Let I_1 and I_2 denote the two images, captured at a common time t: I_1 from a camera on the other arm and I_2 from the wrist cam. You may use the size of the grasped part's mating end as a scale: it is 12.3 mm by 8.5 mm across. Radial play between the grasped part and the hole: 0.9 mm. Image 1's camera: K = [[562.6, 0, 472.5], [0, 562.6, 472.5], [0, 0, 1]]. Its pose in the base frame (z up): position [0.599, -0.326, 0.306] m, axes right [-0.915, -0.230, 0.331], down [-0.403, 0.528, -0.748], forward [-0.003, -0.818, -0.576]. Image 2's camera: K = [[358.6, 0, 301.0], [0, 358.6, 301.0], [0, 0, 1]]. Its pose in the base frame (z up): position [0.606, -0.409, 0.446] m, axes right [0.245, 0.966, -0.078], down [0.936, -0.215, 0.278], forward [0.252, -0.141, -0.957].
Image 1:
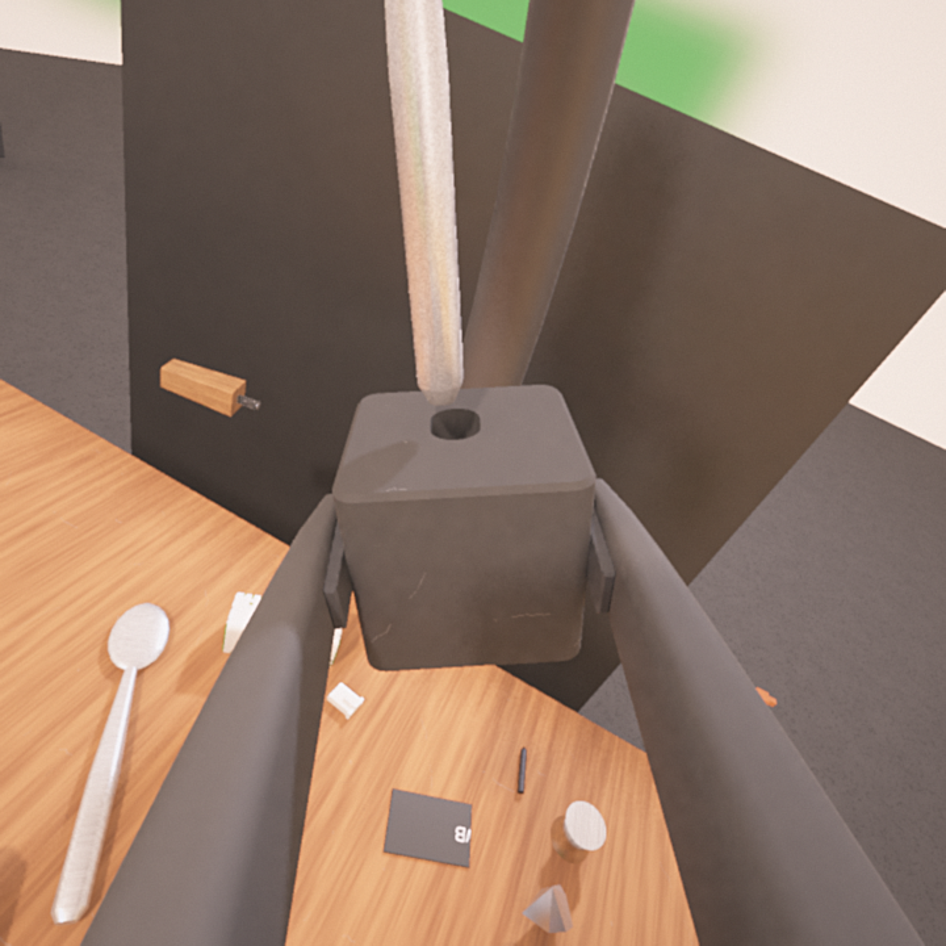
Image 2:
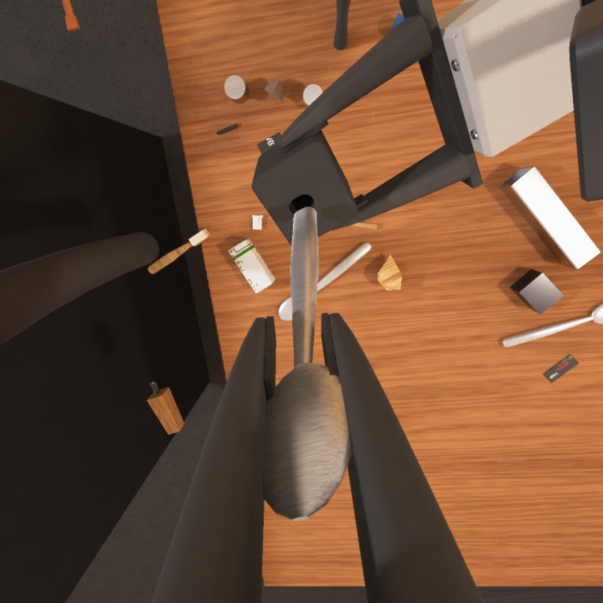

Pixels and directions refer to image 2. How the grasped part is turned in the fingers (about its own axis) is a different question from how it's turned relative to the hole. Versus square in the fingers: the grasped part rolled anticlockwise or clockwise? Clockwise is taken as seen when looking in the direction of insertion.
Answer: Anticlockwise
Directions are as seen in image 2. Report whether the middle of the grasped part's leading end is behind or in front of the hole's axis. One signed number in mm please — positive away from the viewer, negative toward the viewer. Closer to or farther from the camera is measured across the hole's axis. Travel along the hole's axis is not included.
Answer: 2
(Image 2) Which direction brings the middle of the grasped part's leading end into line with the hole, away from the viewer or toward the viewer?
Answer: Toward
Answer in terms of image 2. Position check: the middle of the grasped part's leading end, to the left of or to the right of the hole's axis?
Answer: Right
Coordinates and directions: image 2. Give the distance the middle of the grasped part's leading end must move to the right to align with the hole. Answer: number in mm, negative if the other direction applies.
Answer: -2
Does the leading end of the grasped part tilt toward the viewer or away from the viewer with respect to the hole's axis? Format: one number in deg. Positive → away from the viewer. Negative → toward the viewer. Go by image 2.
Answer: -1.0
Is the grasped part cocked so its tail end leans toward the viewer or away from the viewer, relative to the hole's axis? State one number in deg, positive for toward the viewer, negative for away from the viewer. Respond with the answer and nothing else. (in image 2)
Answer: -1.0
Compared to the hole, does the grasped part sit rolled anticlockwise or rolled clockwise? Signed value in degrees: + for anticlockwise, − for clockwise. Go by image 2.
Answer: -3.0
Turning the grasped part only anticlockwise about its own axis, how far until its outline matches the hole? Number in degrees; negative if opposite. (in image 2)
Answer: 3.0
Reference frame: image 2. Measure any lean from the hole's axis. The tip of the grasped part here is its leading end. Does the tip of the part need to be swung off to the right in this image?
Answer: No.
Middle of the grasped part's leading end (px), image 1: [442, 398]
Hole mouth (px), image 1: [455, 423]
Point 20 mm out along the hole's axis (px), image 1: [449, 327]
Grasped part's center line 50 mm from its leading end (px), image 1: [420, 94]
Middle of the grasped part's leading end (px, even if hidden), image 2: [305, 212]
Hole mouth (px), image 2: [301, 205]
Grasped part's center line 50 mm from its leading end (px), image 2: [304, 264]
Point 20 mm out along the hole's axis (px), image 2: [302, 221]
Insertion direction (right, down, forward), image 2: [-0.02, -0.61, 0.79]
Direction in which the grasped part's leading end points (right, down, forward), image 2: [0.01, -0.63, 0.78]
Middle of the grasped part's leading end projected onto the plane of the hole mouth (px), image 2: [304, 208]
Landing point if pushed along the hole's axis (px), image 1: [444, 425]
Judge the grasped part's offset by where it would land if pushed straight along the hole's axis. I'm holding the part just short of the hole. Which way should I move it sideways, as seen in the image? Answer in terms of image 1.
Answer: Right.
